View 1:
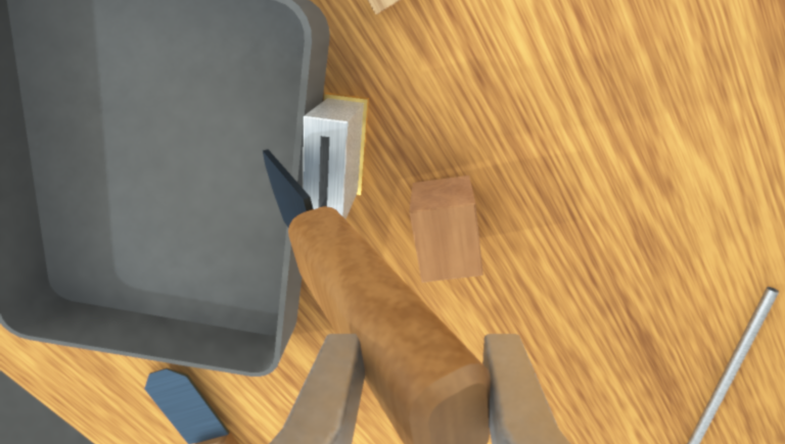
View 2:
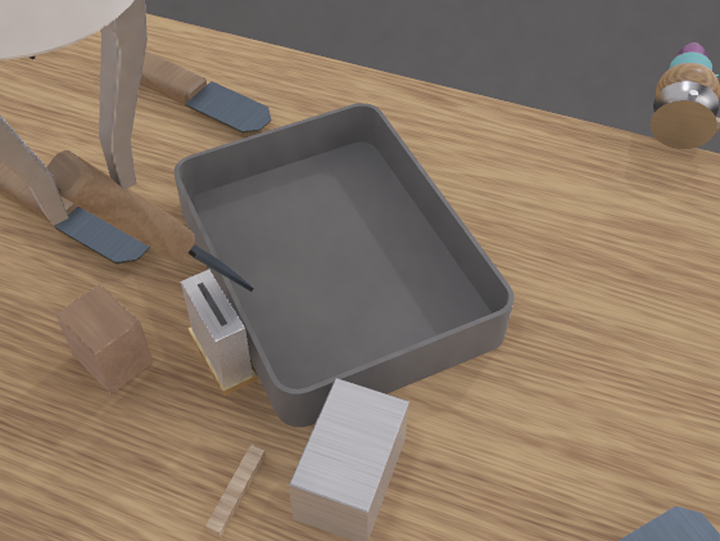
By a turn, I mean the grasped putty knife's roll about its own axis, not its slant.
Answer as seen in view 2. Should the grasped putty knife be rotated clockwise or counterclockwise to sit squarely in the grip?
Clockwise

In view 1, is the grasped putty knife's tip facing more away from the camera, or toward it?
Away
